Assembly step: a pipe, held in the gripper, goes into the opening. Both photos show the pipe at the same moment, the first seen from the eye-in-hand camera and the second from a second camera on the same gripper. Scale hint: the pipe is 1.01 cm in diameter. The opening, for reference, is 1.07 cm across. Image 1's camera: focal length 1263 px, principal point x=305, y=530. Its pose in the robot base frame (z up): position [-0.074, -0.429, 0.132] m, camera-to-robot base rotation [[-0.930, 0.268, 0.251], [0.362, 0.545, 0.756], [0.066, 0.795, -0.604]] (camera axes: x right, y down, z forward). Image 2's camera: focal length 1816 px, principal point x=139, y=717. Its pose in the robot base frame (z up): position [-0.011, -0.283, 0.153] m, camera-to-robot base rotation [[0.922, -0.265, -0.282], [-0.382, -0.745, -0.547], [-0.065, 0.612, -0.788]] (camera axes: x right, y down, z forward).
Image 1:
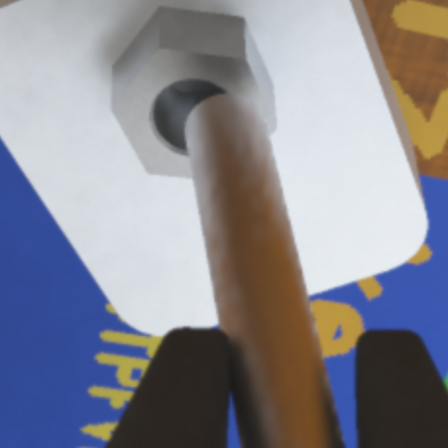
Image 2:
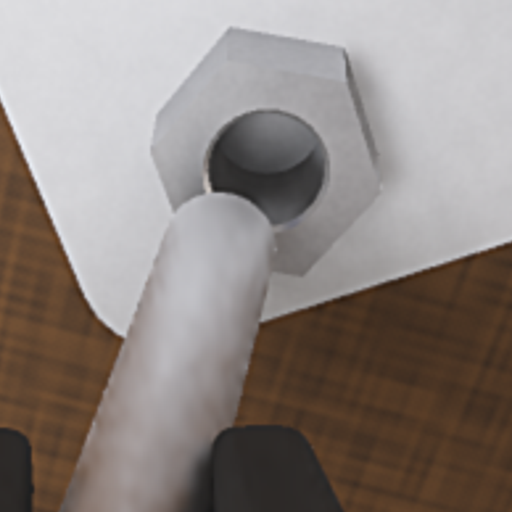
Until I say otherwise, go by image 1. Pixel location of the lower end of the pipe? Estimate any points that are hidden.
x=225, y=130
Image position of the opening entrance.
x=195, y=118
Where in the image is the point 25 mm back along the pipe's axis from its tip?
x=254, y=264
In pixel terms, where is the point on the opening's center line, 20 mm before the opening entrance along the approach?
x=197, y=219
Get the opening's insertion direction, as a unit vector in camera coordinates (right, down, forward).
[-0.07, -0.79, 0.60]
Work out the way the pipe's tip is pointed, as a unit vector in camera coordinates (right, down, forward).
[-0.16, -0.78, 0.60]
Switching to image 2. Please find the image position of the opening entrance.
x=266, y=172
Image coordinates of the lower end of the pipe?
x=220, y=247
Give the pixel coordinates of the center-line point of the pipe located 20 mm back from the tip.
x=188, y=348
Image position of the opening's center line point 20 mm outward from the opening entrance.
x=263, y=263
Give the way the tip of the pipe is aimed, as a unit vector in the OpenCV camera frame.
[0.16, -0.61, 0.78]
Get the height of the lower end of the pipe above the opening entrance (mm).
8
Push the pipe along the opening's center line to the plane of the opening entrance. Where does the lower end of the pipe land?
x=222, y=212
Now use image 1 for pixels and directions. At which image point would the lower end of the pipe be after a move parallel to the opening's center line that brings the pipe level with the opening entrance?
x=224, y=91
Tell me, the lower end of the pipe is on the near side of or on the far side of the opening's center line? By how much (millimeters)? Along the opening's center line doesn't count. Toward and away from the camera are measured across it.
4 mm to the near side
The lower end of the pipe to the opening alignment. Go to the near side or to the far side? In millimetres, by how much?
4 mm to the far side
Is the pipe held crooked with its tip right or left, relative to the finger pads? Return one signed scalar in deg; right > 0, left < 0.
-9
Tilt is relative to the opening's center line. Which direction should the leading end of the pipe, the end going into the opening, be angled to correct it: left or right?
right
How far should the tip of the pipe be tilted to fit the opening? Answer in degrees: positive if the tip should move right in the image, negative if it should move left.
+6°
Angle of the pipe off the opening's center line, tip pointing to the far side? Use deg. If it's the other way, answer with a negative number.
0
